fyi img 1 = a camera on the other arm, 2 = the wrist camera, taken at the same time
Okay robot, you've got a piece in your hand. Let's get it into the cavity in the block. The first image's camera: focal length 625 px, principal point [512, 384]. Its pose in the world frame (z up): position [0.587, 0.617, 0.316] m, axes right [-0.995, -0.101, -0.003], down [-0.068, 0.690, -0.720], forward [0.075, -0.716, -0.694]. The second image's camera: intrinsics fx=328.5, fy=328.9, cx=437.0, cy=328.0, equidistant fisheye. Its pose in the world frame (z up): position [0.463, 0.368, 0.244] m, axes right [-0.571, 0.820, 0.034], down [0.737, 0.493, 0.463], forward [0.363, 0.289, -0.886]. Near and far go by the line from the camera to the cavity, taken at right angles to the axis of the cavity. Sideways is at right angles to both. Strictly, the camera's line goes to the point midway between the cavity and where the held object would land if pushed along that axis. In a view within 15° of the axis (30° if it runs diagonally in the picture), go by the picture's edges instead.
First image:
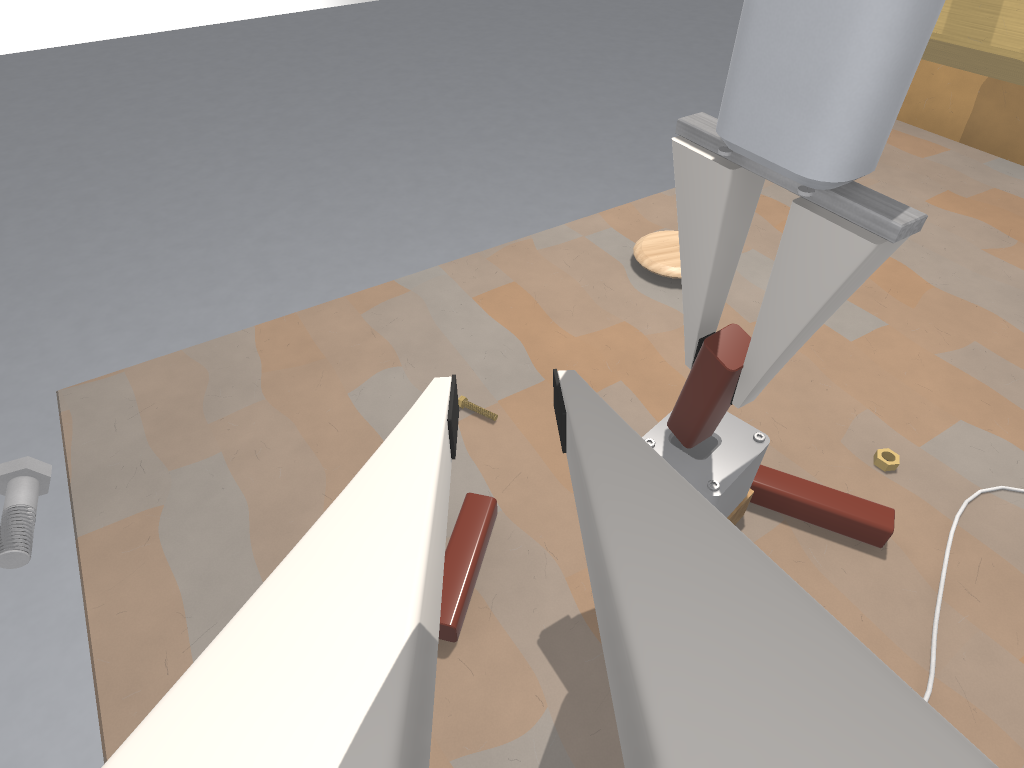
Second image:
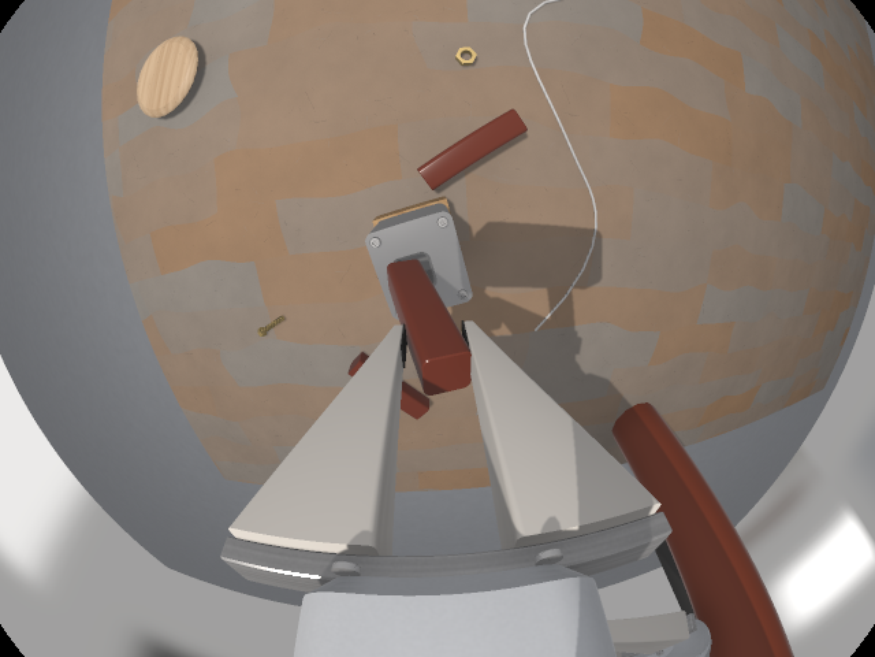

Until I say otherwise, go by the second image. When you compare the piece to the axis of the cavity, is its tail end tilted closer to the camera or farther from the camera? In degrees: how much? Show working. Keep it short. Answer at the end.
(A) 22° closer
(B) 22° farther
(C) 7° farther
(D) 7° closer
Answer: Tip at [404, 275]
50 mm back along its center line: [427, 328]
If it were straight, that would be at [397, 314]
The difference has a component of 12.2 px farther from the camera
At about 2.15 px/mm, that's 12.2 / 2.15 = 5.7 mm
Its tail end leans asin(5.7 / 50) = 7° that way, so its tip points closer to the camera
Answer: C
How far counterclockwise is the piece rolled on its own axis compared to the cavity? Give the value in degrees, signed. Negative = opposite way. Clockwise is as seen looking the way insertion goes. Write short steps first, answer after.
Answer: Across its tip, its midline runs from [388, 278] to [420, 273]
Matched to the cavity, that would run from [389, 281] to [419, 270]
So it's rolled about 13° clockwise
Answer: -13
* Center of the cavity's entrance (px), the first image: [695, 439]
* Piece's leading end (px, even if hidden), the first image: [689, 428]
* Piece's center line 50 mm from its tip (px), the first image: [714, 381]
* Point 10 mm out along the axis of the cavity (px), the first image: [699, 426]
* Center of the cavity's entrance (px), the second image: [414, 274]
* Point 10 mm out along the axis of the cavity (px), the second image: [413, 279]
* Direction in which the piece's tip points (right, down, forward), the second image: [-0.28, -0.58, 0.77]
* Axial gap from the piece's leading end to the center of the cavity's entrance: 3.4 mm
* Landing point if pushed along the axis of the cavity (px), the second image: [404, 273]
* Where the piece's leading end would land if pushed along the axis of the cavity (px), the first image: [688, 432]
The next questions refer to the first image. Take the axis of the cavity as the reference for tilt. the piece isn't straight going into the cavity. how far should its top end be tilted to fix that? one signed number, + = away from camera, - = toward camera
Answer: +16°
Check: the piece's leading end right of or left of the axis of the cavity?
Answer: Left
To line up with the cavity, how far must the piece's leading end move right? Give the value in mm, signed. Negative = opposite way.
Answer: 4.2
